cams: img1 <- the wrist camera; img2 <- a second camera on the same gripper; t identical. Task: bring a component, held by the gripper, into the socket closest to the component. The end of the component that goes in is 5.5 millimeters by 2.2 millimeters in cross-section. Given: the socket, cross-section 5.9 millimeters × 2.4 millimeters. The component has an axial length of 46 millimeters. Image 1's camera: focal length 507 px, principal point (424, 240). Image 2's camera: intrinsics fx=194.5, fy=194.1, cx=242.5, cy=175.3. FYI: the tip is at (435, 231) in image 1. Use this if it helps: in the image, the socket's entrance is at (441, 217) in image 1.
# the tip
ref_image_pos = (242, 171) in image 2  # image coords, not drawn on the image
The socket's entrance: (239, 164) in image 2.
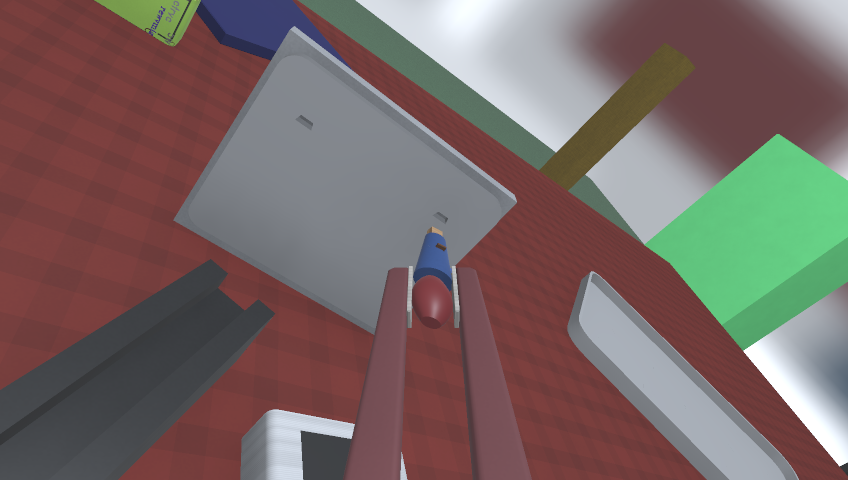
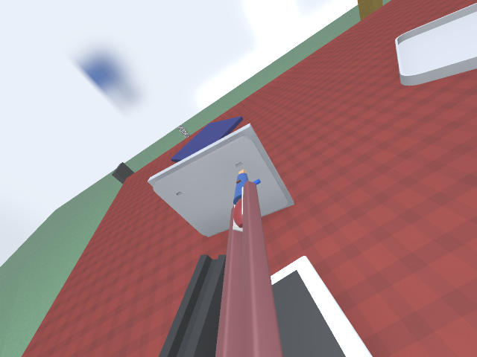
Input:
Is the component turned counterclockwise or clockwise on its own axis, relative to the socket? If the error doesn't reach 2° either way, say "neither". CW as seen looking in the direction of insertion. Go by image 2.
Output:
counterclockwise
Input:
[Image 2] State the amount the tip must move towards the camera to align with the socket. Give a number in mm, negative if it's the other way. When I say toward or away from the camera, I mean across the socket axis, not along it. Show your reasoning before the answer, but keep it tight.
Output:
Image 2: tip at (242, 171), socket at (239, 164)
Image 1: tip at (435, 231), socket at (441, 217)
Let g be the gap along the axis, d the offset away from image 2's camera, and s the offset to the right in image 2
s ≈ 2.1 mm
In image 2 it looks 4.7 mm out along the axis: 0.54 g + 0.84 d - 0.01 s = 4.7
In image 1 it looks -2.2 mm across the axis (right is positive): -0.96 d + 0.29 s = -2.2
Solving: g = 4.2 mm, d = 2.9 mm
Answer: 2.9
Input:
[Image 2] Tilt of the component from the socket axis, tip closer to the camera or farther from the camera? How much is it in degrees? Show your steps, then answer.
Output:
If it were straight, the component would be seen about 35° from end-on
It's seen about 38° from end-on
Its back end leans 38 - 35 = 3° farther from the camera, so its tip points closer to the camera
Answer: closer, 3°
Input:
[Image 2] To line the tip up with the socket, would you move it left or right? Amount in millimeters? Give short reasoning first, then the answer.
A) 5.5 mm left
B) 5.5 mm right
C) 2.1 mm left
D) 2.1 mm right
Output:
Tip at (242, 171), socket at (239, 164)
Gap along the axis ≈ 4.2 mm
Pushed straight in, it lands at (242, 167)
Its miss has a component of 2.9 px right
Scale that way ≈ 1.39 px/mm
Offset = 2.9 / 1.39 = 2.1 mm
Answer: C
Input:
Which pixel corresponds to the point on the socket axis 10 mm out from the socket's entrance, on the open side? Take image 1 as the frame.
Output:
(442, 232)
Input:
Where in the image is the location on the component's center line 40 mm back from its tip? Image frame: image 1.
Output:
(431, 308)
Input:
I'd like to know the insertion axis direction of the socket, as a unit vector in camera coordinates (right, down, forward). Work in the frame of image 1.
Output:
[-0.01, -0.52, 0.85]
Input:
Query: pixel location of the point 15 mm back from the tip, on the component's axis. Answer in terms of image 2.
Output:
(242, 185)
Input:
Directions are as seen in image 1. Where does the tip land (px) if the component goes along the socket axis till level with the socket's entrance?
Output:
(435, 225)
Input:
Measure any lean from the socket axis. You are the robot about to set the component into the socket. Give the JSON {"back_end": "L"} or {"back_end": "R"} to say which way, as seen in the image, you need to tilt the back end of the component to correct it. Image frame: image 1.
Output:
{"back_end": "R"}
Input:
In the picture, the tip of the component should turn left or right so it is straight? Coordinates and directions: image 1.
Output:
left
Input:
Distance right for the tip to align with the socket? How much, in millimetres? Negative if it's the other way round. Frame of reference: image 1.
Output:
2.1
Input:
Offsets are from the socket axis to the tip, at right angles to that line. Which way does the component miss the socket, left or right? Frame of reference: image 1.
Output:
left
